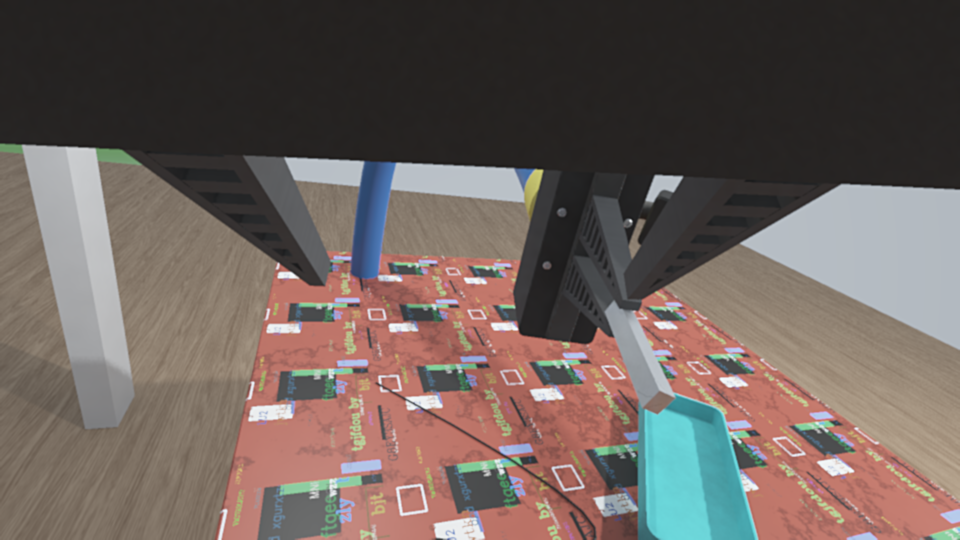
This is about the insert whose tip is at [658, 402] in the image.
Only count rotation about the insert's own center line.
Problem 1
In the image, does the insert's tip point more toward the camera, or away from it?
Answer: toward
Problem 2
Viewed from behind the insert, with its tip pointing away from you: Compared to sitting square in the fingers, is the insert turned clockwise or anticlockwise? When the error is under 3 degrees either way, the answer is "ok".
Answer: anticlockwise
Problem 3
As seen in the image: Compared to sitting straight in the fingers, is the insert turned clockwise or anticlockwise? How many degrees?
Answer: clockwise, 18.1 degrees
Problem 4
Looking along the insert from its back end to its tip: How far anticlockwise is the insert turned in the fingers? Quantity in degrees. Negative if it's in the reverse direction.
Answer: 18.1
